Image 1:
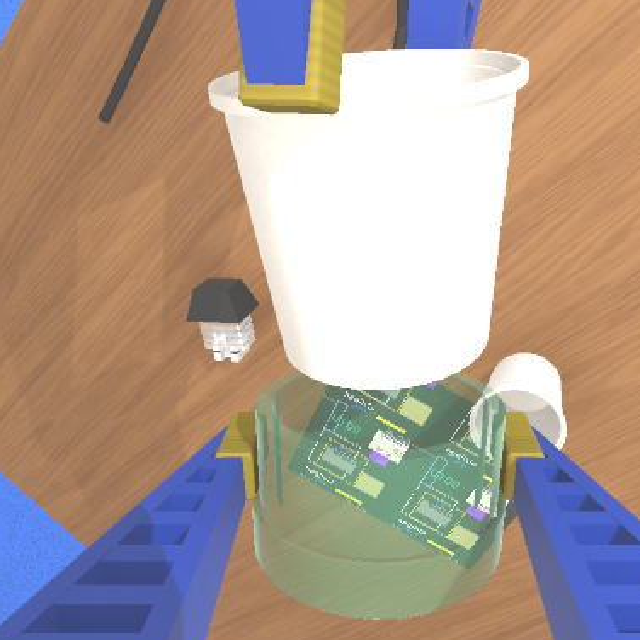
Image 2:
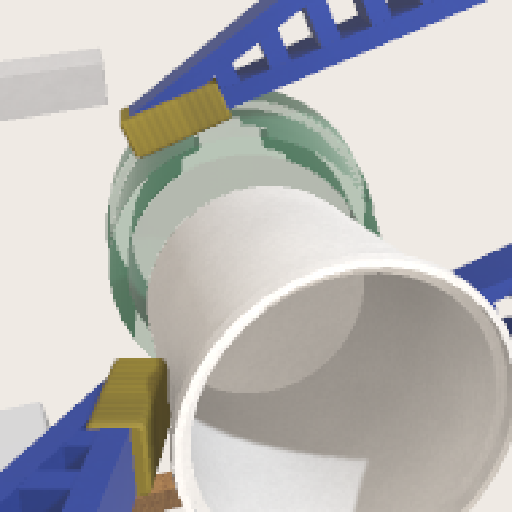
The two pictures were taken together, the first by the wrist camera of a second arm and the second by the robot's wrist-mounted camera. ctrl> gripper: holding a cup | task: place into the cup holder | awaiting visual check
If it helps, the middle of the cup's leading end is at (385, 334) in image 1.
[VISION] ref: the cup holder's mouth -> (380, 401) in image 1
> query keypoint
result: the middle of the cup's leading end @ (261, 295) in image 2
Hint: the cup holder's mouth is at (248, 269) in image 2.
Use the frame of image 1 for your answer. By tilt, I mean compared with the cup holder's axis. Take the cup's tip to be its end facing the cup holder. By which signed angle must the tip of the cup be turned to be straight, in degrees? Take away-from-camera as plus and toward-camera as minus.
-11°
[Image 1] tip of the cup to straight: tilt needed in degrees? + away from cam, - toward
-11°
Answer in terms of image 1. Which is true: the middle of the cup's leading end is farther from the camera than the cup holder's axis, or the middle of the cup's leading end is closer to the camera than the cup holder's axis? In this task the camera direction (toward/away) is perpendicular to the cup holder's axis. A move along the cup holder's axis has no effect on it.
closer
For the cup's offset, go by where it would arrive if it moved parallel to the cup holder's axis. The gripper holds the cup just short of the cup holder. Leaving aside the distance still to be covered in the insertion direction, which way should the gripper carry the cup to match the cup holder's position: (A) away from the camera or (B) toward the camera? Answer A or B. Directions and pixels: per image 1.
A
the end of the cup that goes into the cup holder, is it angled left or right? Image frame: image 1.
right
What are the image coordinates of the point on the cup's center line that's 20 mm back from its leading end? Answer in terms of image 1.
(378, 225)
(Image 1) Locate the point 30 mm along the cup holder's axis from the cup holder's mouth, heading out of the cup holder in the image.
(383, 238)
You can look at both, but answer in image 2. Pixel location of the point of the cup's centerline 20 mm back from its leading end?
(299, 350)
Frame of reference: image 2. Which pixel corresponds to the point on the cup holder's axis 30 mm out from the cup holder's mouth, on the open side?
(261, 349)
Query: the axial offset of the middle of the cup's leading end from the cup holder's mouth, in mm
13.4
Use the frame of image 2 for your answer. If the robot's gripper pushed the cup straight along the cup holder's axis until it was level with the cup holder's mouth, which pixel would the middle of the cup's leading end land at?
(255, 263)
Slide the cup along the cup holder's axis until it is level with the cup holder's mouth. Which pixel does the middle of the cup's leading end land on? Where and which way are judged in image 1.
(384, 404)
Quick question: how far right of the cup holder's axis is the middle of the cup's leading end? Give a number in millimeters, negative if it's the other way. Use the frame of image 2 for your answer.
1.3
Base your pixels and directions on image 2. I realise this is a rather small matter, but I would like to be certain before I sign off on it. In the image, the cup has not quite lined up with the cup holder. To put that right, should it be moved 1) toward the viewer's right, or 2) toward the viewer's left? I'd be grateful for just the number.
2
